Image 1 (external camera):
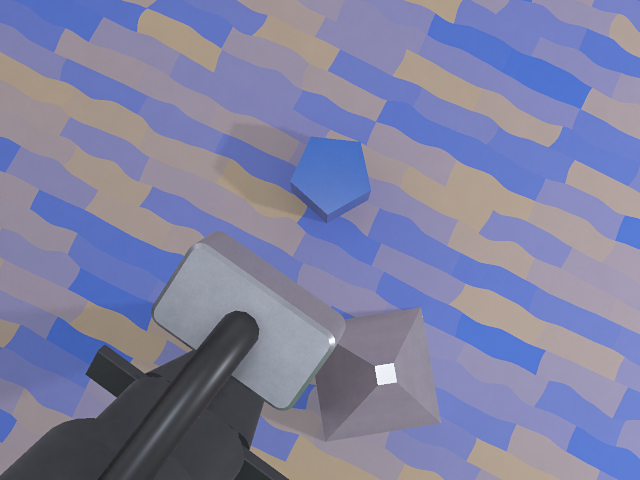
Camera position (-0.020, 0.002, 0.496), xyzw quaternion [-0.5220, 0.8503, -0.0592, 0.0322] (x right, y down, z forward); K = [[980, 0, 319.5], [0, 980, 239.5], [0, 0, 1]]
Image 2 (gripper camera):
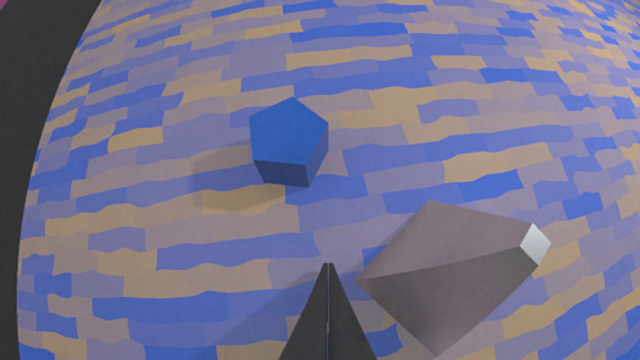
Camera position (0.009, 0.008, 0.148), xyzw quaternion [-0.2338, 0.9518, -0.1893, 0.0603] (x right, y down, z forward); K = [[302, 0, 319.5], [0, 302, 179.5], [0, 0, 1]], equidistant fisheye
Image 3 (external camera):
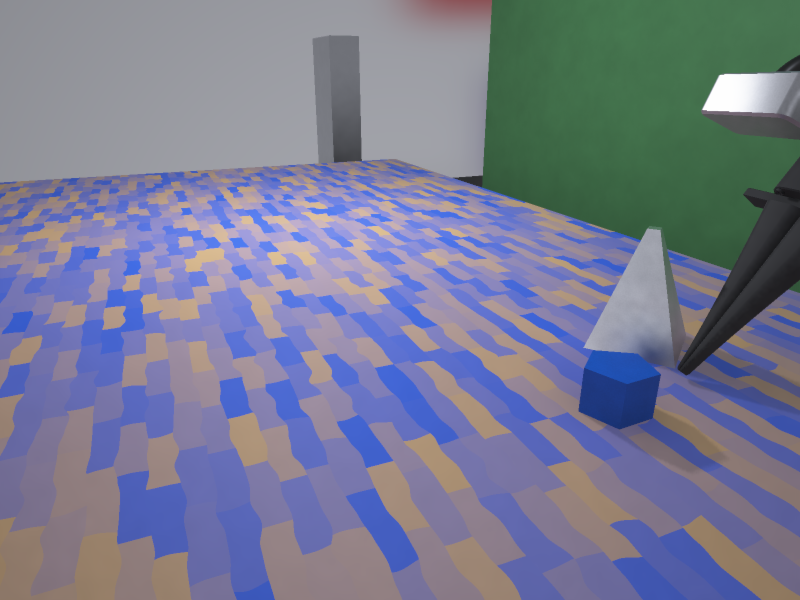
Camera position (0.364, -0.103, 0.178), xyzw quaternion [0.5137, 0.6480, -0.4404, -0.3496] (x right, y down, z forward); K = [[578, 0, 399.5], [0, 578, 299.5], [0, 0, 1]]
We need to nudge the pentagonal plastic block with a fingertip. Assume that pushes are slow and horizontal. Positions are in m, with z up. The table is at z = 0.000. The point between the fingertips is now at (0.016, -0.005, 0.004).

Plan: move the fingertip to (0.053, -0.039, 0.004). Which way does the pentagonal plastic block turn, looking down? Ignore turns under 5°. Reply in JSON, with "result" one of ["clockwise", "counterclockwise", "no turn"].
{"result": "no turn"}
